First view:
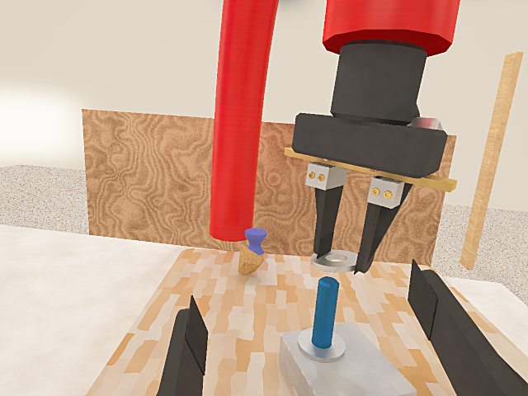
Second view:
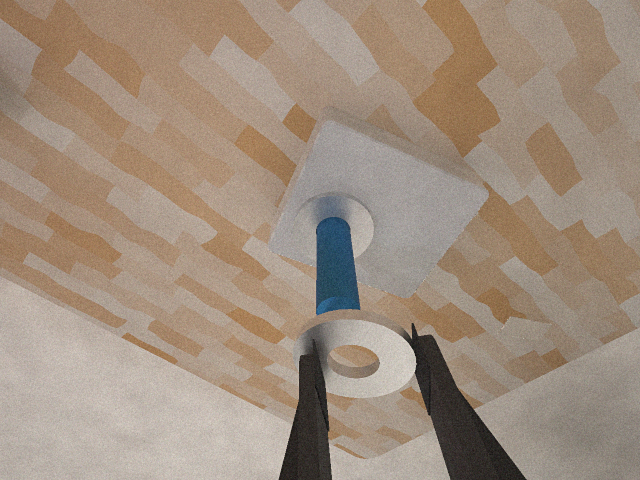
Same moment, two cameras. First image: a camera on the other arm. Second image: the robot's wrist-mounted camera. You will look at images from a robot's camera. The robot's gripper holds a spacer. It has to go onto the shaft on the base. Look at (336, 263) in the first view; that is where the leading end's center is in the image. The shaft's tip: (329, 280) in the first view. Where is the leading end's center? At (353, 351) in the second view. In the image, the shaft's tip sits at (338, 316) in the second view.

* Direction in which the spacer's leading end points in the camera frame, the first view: [0.04, 0.99, 0.16]
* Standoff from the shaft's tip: 16 mm
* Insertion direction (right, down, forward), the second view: [-0.01, -0.56, 0.83]
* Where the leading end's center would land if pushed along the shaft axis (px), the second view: (350, 315)

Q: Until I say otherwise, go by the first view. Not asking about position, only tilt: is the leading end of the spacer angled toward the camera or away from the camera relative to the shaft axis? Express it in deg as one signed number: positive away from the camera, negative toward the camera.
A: -3

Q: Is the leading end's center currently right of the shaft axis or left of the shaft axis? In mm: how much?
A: Right, 4 mm

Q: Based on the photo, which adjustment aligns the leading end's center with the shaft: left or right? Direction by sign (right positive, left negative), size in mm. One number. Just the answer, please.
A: -4
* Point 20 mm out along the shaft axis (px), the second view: (341, 361)

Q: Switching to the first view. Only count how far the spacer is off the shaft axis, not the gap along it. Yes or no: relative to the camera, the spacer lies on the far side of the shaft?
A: No

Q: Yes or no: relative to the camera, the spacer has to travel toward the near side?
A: No
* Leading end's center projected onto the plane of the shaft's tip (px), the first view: (333, 282)
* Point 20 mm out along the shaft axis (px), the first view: (331, 257)

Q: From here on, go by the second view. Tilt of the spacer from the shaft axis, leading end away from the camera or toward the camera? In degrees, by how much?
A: Toward, 1°

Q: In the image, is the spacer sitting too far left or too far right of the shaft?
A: Right
